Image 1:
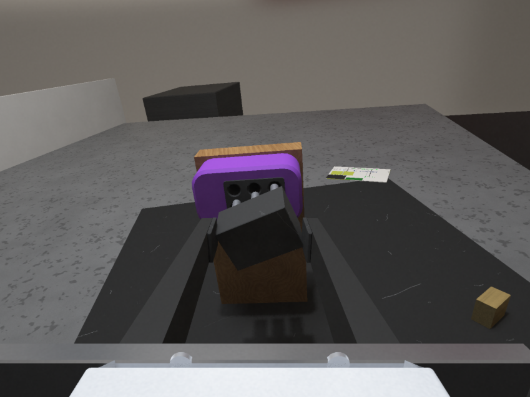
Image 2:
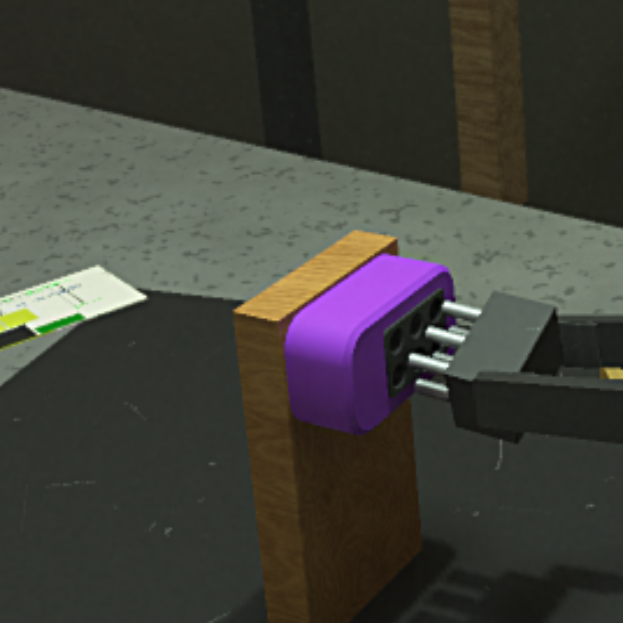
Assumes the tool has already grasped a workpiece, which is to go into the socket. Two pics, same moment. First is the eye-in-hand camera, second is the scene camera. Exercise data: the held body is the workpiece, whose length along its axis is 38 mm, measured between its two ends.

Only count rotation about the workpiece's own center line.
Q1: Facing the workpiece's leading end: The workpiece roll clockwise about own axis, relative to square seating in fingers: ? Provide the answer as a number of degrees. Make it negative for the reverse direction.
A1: 25.1
